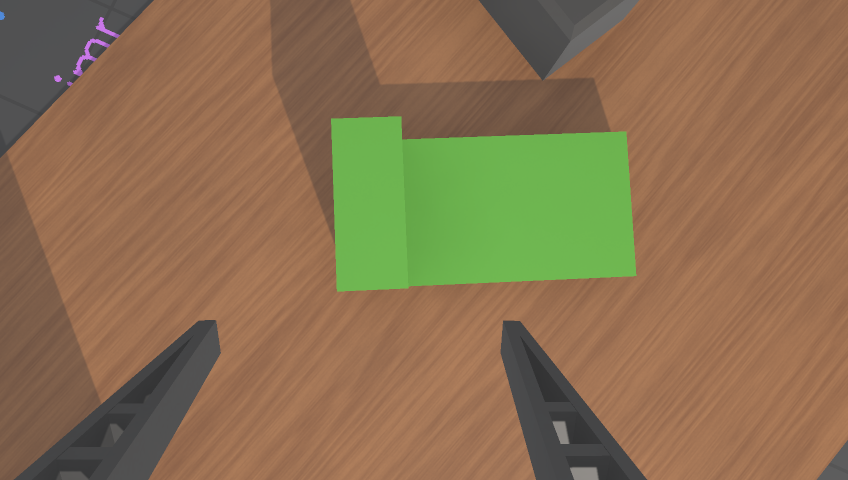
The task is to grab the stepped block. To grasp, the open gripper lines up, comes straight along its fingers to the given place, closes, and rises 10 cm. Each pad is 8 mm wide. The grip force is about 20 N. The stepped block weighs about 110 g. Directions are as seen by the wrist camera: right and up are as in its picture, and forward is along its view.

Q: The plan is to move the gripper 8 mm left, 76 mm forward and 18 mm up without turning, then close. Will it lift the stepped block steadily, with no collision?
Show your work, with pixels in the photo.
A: Open fingertips: (278, 249) and (449, 249)
Their height above the table: 23 mm
Way in: clear.
The fingers overlap it by 24 mm from their tips.
Width at the pads: 22 mm
Once gripped, the pads press on it head-on.
Weight: about 110 g
Center of mass: (452, 210)
The pads can hold that.
Answer: Yes.

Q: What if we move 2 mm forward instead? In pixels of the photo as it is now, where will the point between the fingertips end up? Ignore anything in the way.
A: (362, 335)

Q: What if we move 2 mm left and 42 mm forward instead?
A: (370, 311)

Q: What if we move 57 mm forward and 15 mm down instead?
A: (381, 351)

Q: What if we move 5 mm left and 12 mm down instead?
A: (337, 393)
